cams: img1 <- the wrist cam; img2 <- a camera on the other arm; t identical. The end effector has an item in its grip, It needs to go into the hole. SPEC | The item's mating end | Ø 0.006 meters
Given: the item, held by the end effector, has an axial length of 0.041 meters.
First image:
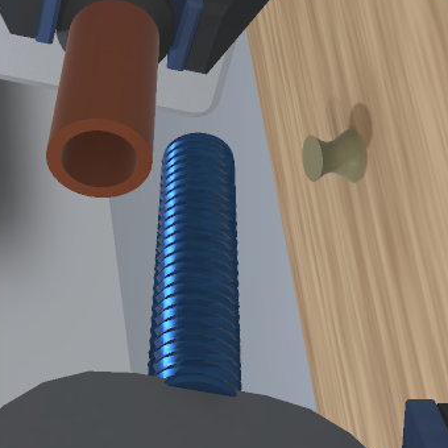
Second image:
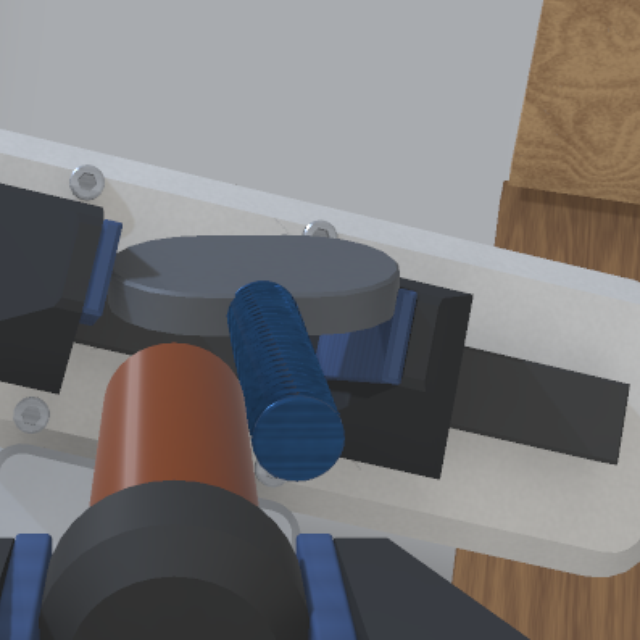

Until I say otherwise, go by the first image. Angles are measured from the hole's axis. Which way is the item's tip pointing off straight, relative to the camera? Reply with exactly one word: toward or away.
away
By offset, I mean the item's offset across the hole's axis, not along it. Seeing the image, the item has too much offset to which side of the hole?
The right
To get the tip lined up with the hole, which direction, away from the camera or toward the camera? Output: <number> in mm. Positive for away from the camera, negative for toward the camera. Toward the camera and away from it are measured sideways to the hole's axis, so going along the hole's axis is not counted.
0.9
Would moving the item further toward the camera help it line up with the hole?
No
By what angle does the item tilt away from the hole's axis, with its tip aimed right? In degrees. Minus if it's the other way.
0.9
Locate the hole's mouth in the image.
(99, 159)
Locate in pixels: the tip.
(198, 159)
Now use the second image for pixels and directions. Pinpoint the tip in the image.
(298, 440)
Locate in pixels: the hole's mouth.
(174, 408)
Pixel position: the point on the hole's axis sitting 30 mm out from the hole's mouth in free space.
(174, 254)
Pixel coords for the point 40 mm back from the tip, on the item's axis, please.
(245, 256)
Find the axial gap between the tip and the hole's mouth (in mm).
0.3 mm
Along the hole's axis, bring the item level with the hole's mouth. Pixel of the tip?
(299, 442)
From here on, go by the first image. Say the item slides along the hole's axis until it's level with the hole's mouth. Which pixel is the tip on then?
(198, 157)
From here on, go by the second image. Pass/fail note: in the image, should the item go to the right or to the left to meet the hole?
To the left
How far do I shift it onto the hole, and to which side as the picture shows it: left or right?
7.4 mm to the left
